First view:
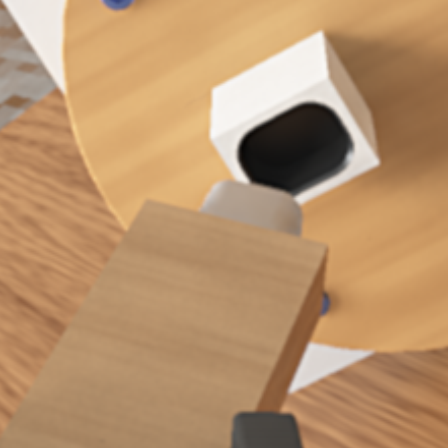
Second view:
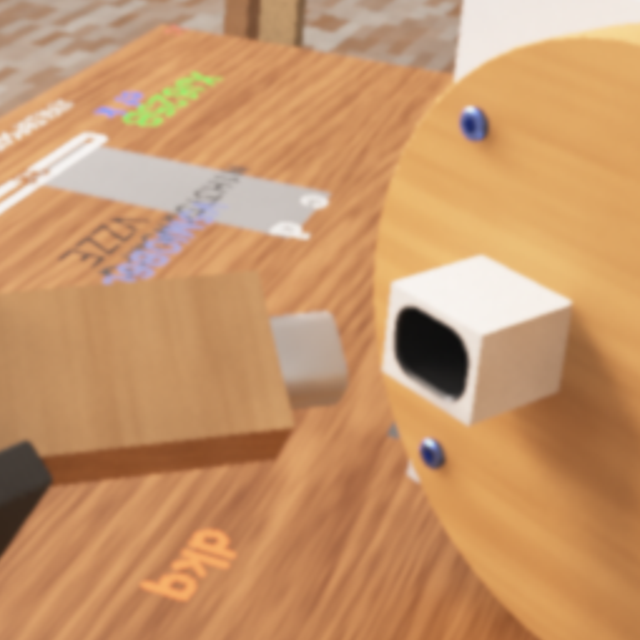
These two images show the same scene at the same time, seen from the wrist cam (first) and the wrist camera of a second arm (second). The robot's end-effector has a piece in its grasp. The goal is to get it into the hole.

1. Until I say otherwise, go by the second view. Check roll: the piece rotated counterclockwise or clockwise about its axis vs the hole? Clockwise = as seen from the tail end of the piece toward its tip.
Clockwise
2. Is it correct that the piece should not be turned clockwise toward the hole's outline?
Yes
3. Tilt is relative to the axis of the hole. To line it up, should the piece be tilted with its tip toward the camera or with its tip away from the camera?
Tilt it 17° with its tip away from the camera.
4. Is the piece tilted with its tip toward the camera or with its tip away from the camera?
It's tilted 17° with its tip toward the camera.
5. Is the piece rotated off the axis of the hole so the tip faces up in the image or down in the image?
Down
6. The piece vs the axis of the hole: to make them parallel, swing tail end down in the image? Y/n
Yes
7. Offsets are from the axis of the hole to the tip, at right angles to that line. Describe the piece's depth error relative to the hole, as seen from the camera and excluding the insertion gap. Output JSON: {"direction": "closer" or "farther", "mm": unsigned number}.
{"direction": "farther", "mm": 4.9}
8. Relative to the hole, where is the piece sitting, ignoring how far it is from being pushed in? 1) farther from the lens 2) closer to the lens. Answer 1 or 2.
1
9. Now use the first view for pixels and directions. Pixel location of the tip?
(256, 212)
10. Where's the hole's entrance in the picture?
(295, 151)
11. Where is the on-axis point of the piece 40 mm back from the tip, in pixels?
(154, 410)
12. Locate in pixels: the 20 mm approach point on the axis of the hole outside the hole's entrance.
(299, 213)
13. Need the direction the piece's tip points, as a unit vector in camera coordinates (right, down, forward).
[0.35, -0.51, 0.79]
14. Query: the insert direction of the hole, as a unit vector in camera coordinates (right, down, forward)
[0.06, -0.35, 0.93]
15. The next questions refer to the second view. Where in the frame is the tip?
(333, 357)
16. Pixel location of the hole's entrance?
(430, 353)
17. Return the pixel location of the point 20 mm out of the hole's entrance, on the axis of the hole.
(326, 389)
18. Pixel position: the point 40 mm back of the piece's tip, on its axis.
(62, 385)
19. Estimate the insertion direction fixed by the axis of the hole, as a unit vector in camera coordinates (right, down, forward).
[0.81, -0.21, 0.55]
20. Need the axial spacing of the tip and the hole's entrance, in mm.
13.5 mm
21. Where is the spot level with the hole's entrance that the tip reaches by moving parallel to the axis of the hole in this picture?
(401, 335)
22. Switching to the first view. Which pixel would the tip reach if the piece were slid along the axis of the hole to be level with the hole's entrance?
(256, 170)
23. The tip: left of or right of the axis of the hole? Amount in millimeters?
Left, 5.6 mm
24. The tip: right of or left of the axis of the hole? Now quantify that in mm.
Left, 5.6 mm
